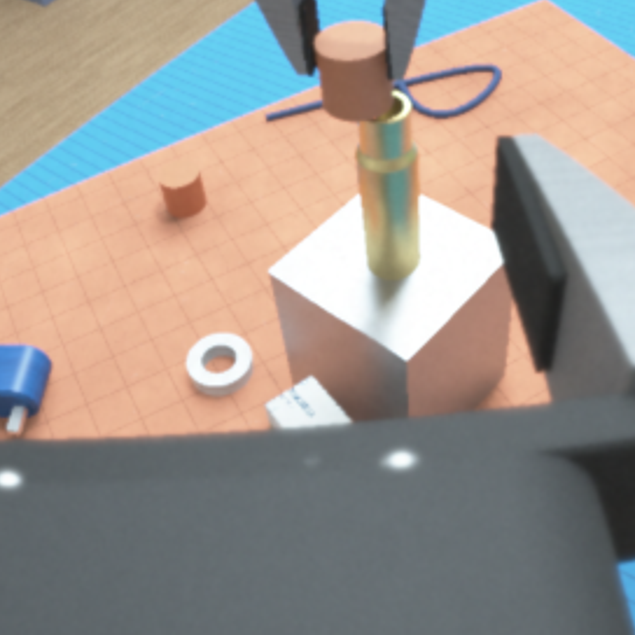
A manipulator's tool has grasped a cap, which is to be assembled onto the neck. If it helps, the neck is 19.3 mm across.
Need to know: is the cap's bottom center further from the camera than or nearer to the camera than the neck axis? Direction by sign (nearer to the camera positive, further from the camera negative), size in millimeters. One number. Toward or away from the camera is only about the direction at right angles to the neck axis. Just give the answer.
-1.7
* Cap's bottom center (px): (358, 101)
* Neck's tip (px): (383, 106)
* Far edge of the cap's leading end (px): (356, 81)
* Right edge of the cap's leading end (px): (393, 98)
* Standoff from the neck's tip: 1.8 mm
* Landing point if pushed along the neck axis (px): (358, 105)
